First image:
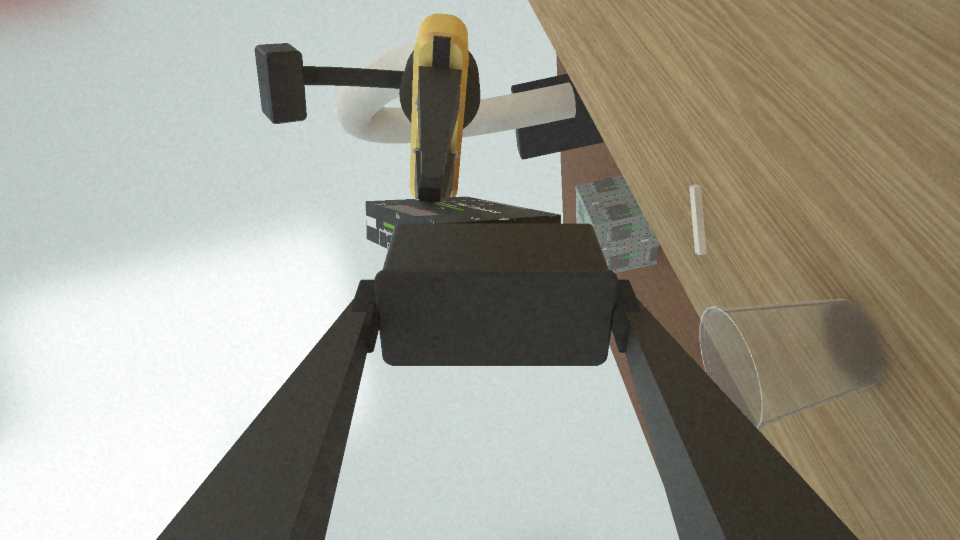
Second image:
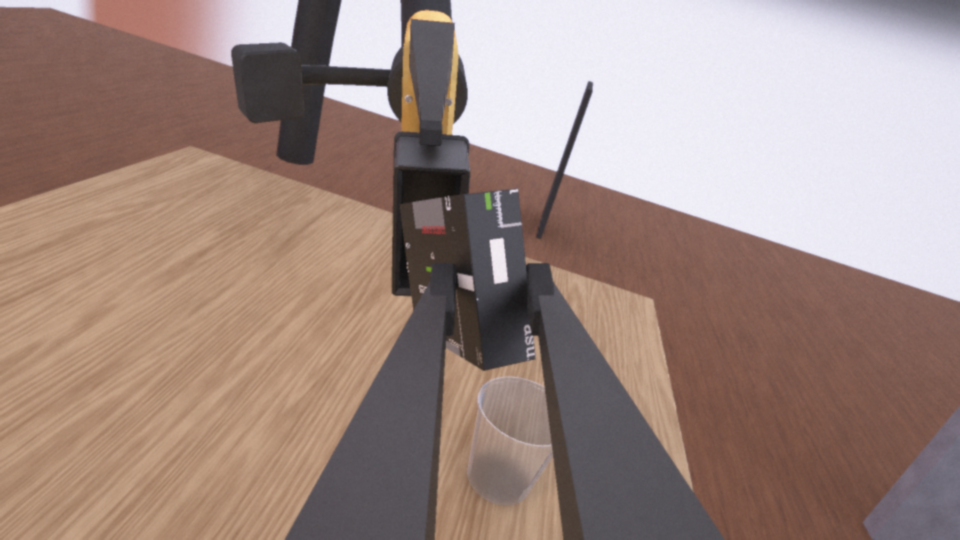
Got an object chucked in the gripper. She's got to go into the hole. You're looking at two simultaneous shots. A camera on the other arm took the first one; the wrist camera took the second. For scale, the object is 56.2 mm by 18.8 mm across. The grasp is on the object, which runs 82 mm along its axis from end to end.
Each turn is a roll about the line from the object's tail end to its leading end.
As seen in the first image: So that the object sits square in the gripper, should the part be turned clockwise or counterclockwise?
counterclockwise

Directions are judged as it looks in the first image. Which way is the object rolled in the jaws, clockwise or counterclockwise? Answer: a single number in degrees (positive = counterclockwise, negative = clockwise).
-7
